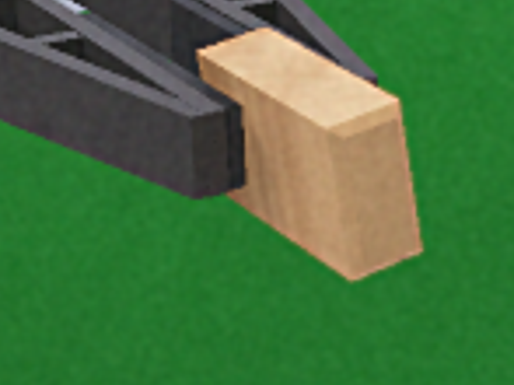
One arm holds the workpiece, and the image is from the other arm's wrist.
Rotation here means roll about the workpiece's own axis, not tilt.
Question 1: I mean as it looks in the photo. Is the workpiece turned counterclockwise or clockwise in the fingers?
counterclockwise
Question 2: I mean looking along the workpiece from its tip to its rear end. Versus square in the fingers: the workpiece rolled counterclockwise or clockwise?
counterclockwise
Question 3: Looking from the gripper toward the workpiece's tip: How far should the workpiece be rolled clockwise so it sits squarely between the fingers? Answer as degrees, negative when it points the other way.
-9
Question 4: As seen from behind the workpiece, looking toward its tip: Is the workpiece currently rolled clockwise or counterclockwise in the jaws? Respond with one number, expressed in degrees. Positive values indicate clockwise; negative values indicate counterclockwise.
9
